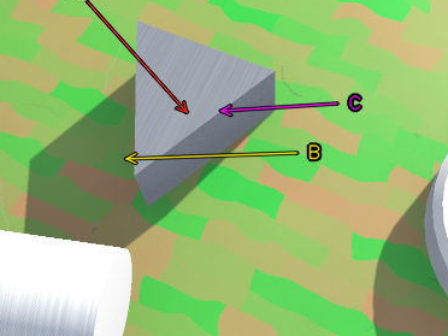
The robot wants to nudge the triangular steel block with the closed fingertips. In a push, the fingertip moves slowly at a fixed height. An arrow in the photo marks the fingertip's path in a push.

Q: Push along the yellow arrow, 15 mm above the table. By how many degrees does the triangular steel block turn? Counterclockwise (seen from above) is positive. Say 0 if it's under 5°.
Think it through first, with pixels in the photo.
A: The push goes from (297, 152) to (126, 158).
In the photo, it goes mostly left.
The center of mass is at (187, 106).
The push's line passes below the center of mass.
Pushing left, below the center of mass, turns it clockwise.
Answer: -23
